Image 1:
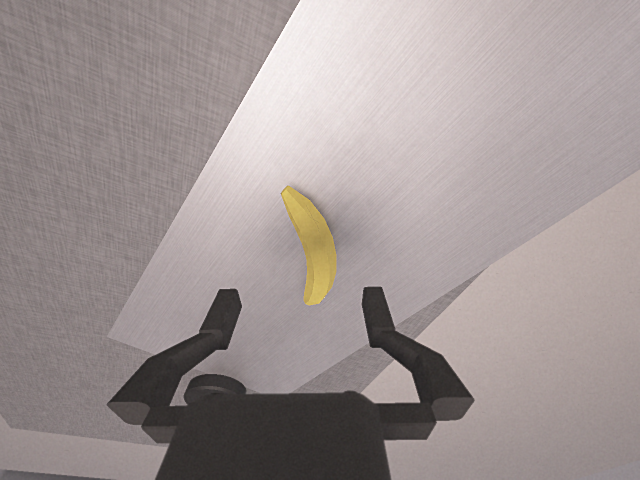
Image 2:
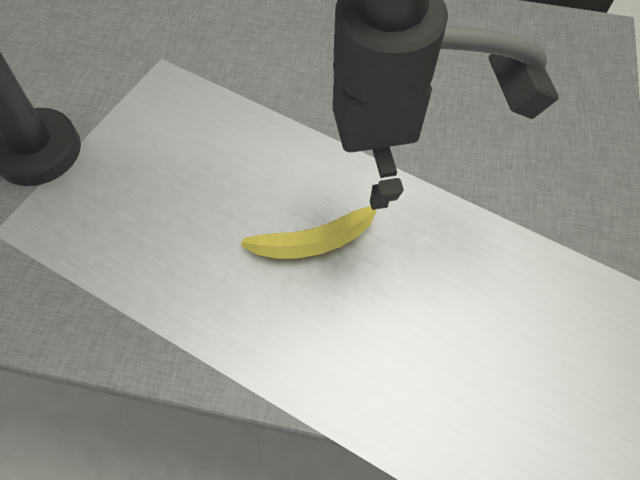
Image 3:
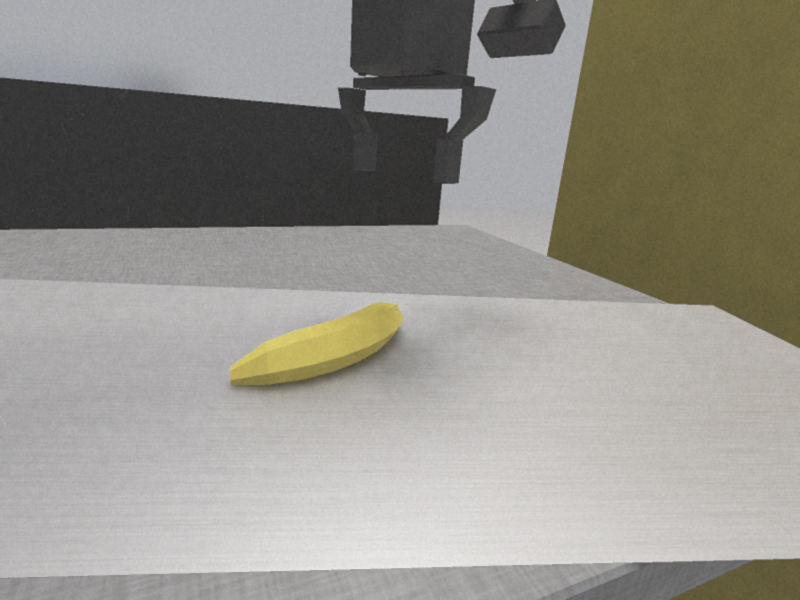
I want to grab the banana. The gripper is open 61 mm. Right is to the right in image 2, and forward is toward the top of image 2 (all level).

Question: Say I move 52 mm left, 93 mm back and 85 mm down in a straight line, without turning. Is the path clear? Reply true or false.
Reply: true
